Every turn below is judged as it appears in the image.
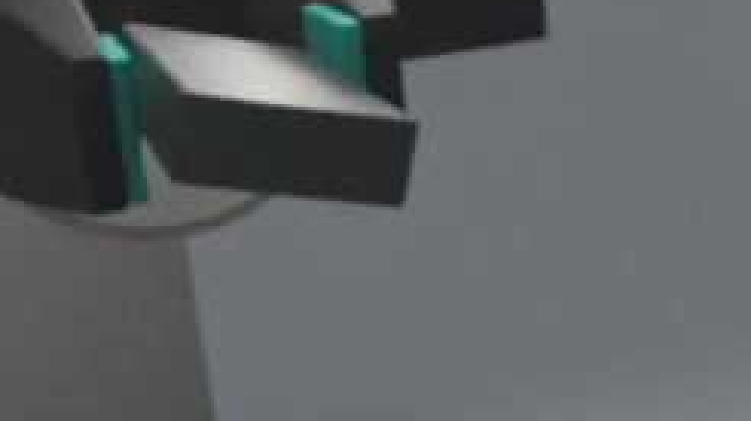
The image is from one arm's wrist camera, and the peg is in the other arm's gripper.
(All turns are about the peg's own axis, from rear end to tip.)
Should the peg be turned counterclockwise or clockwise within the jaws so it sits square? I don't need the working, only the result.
counterclockwise
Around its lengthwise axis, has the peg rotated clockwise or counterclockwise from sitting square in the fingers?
clockwise
